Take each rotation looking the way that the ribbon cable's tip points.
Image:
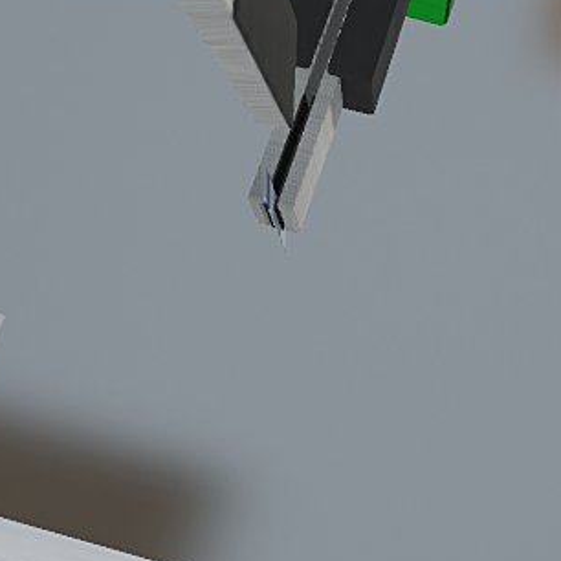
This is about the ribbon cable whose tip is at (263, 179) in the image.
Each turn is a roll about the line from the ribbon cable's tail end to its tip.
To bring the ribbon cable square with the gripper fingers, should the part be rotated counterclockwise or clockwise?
counterclockwise
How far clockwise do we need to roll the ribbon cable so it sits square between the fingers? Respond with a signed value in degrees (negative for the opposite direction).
-18
